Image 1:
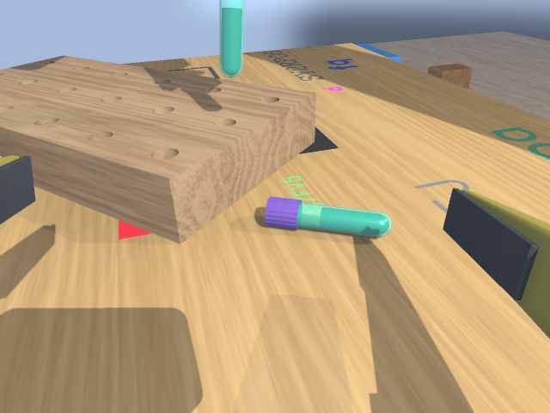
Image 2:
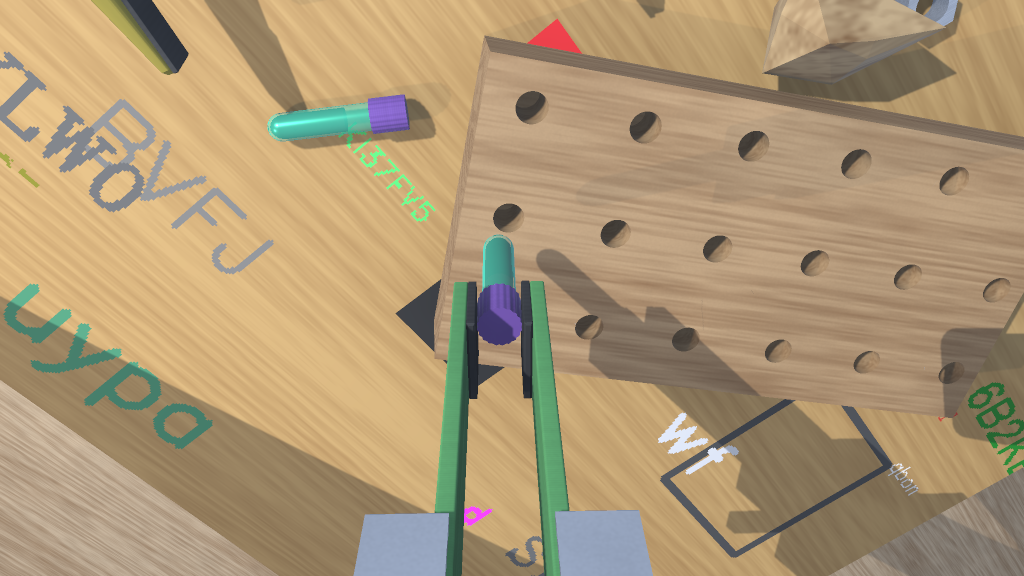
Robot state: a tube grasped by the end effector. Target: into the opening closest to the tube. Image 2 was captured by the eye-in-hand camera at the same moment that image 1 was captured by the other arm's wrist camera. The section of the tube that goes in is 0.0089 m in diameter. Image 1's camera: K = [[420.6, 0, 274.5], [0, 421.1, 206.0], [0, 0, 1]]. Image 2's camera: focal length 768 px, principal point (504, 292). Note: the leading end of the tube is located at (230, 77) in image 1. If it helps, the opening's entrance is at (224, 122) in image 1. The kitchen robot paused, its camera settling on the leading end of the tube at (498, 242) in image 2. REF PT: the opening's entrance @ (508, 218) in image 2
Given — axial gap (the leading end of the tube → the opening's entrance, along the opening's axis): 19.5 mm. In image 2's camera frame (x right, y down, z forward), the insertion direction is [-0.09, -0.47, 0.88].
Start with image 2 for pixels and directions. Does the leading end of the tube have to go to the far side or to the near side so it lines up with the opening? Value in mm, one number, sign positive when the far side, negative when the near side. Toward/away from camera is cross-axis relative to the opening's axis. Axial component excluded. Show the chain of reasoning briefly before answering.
Image 2: tip at (498, 242), opening at (508, 218)
Image 1: tip at (230, 77), opening at (224, 122)
Let g be the gap along the axis, d the offset away from image 2's camera, and s the offset to the right in image 2
s ≈ -4.7 mm
In image 2 it looks 6.3 mm out along the axis: 0.39 g + 0.92 d + 0.02 s = 6.3
In image 1 it looks 17.4 mm out along the axis: 0.94 g + 0.33 d + 0.1 s = 17.4
Solving: g = 19.5 mm, d = -1.3 mm
=> 1.3
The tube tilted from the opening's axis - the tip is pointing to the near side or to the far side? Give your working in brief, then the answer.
If it were straight, the tube would be seen about 25° from end-on
It's seen about 28° from end-on
Its rear end leans 28 - 25 = 3° to the far side, so its tip points to the near side
=> Near side
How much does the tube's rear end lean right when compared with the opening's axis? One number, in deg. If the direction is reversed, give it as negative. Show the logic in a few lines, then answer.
Tip at (498, 242)
30 mm back along its center line: (499, 296)
If it were straight, that would be at (508, 290)
The difference has a component of 10.0 px left
At about 3.84 px/mm, that's 10.0 / 3.84 = 2.6 mm
Its rear end leans asin(2.6 / 30) = 5° that way, so its tip points right
=> -5
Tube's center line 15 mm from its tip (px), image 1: (231, 36)
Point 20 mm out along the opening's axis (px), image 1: (220, 74)
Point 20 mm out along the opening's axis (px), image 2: (515, 244)
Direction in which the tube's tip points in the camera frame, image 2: [-0.01, -0.52, 0.86]
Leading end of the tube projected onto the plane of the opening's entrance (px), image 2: (493, 217)
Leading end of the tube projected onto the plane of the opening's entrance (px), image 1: (234, 124)
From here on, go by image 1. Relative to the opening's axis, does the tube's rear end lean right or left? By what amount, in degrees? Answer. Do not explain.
5° right
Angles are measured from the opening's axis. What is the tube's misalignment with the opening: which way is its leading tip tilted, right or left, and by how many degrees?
Left, 5 degrees
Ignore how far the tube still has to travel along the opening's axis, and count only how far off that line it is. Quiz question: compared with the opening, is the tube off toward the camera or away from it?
Toward it
